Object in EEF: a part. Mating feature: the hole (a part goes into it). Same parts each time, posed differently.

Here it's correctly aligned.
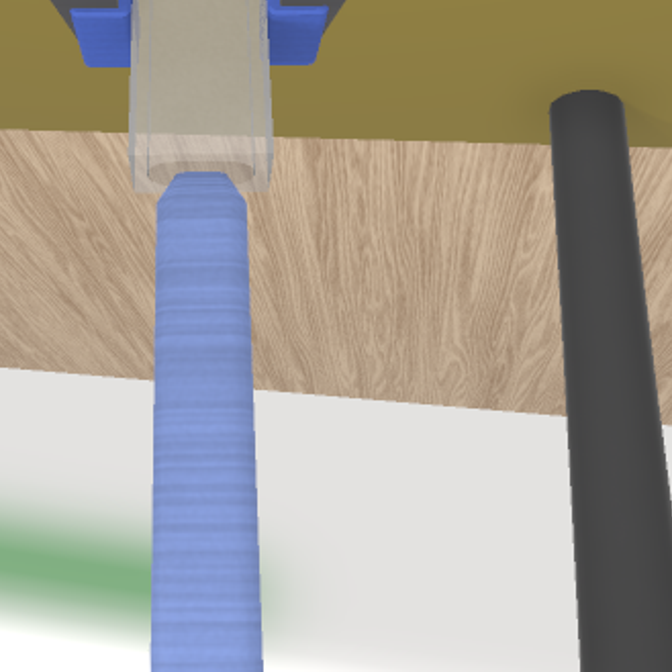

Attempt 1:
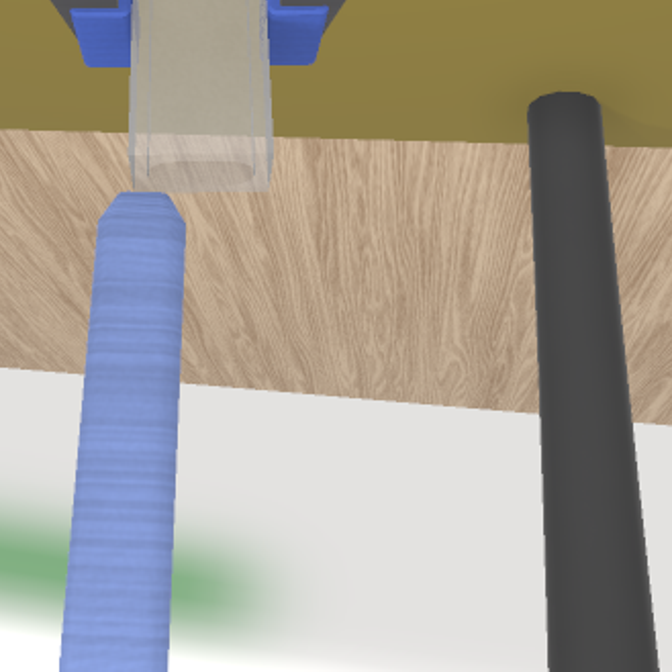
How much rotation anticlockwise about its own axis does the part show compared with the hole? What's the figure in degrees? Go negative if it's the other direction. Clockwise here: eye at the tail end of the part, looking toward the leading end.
0
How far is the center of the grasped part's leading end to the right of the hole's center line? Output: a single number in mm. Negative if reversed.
-7.8
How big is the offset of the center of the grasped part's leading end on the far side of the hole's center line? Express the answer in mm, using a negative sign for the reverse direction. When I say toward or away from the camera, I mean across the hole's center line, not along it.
+3.7
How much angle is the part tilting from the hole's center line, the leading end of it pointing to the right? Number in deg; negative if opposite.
+2
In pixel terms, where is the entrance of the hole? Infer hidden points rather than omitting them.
(201, 174)
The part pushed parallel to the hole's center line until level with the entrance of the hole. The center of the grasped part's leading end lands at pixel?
(143, 185)

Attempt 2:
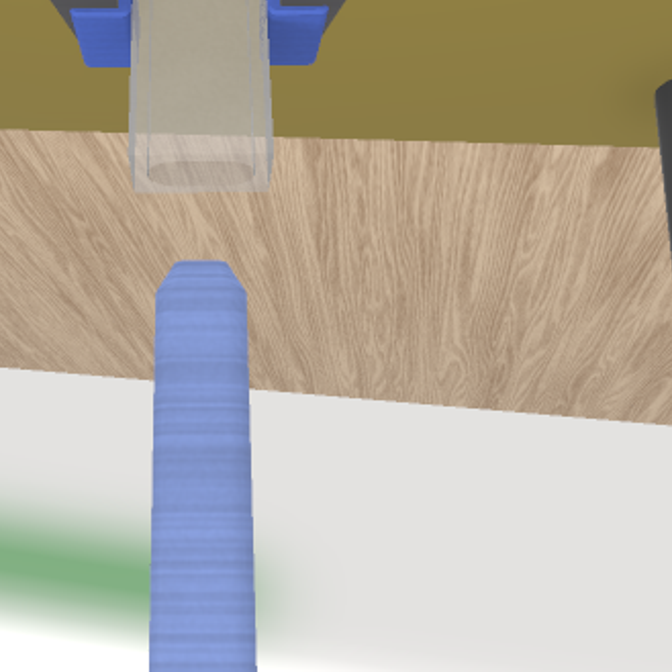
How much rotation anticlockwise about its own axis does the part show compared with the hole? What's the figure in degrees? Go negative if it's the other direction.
-1
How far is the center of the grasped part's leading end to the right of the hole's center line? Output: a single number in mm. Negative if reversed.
-0.2
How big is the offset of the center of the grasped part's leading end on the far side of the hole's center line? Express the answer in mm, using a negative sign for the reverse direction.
+4.6
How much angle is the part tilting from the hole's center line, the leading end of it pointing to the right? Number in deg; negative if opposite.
0
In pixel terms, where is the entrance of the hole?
(201, 174)
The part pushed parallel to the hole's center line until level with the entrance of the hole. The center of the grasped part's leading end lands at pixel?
(200, 188)

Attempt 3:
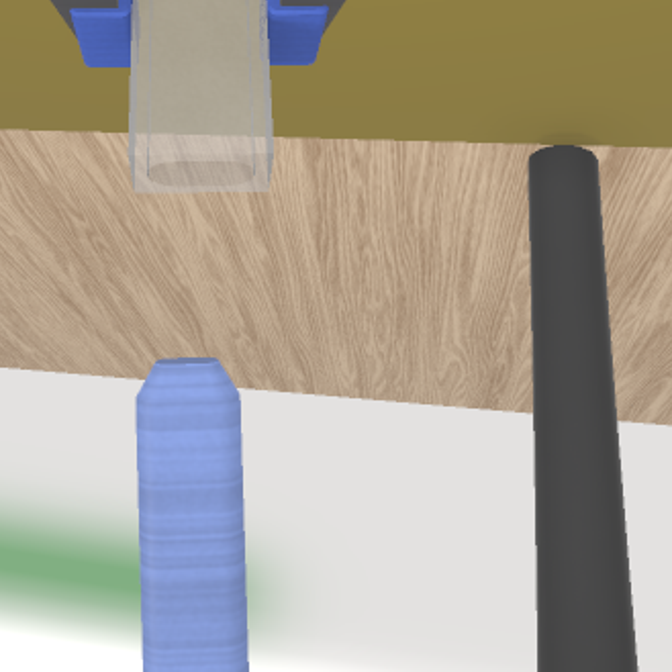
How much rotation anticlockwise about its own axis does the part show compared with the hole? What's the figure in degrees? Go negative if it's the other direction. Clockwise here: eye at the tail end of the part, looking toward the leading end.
-1
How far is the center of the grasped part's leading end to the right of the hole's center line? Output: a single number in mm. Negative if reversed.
-1.9
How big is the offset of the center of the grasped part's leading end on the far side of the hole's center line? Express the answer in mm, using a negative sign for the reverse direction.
-7.7
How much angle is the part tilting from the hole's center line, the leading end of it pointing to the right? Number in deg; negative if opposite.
-1
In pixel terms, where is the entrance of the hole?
(201, 174)
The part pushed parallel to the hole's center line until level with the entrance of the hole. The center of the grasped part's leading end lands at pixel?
(186, 149)

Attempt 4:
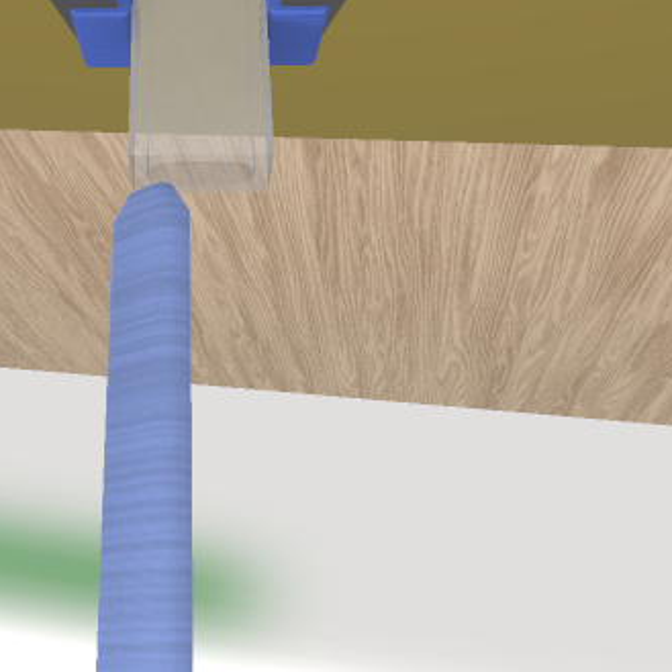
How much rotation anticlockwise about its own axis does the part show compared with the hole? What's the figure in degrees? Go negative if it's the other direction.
+41
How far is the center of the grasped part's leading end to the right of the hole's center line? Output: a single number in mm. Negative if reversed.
-6.7
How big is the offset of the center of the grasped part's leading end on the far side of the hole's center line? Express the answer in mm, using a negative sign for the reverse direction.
+0.4
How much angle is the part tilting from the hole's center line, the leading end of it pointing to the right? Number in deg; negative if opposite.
0
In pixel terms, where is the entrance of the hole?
(201, 174)
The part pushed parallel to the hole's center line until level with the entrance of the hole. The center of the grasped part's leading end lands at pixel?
(151, 175)

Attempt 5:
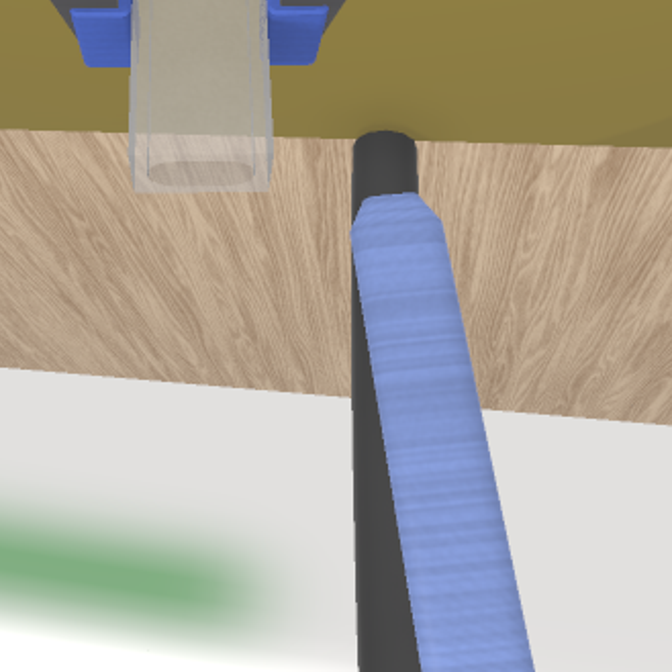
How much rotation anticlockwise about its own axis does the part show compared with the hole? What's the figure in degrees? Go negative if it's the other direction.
+1
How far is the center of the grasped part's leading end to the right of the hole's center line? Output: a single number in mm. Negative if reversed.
+24.7
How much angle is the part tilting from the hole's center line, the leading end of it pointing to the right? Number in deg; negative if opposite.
-4
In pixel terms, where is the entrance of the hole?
(201, 174)
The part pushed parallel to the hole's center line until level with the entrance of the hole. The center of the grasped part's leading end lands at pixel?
(386, 166)
